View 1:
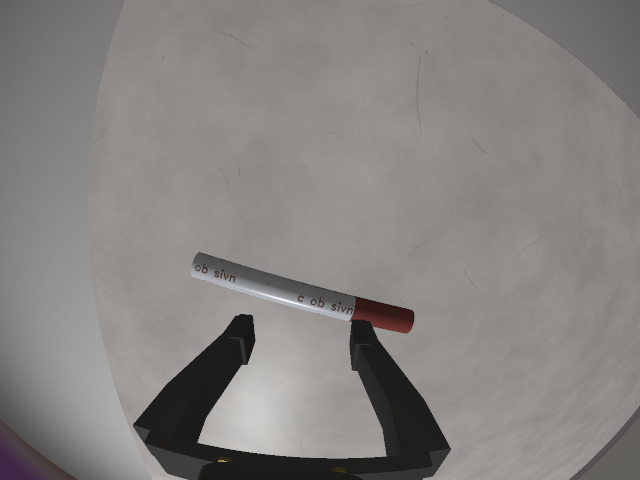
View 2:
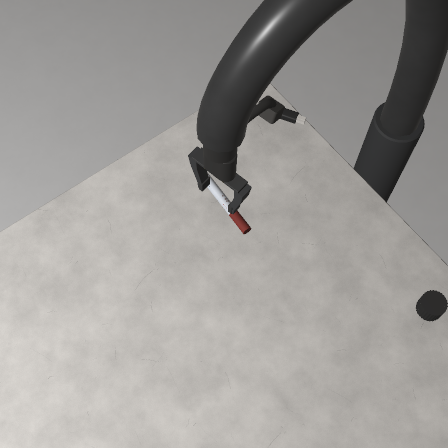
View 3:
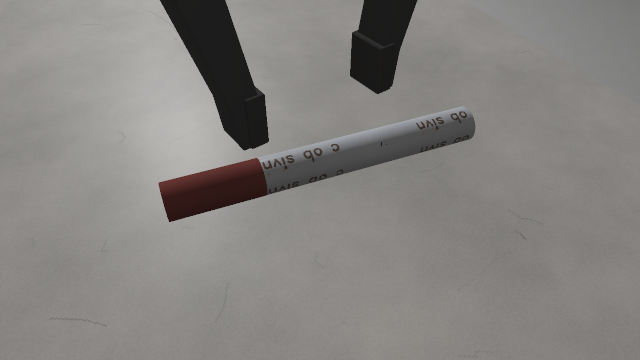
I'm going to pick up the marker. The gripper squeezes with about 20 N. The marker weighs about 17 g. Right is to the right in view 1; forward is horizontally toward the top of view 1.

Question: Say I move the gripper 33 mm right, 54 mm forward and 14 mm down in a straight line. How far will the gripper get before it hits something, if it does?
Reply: All the way
